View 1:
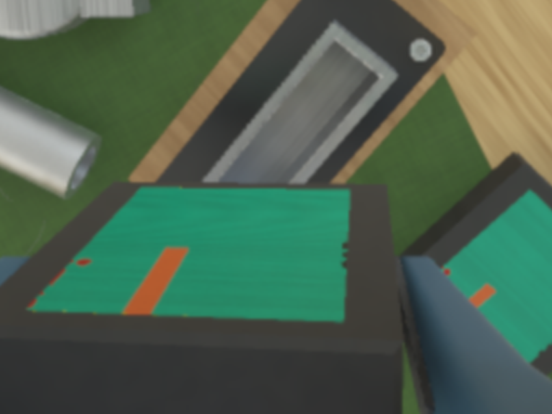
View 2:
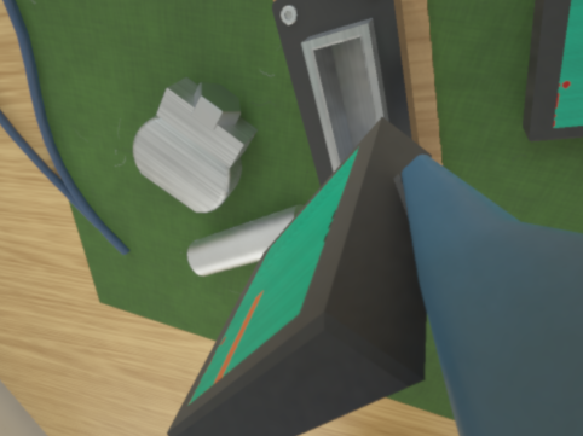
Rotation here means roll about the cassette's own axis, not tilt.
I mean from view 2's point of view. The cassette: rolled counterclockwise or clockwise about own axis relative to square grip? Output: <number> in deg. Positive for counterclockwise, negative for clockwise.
2
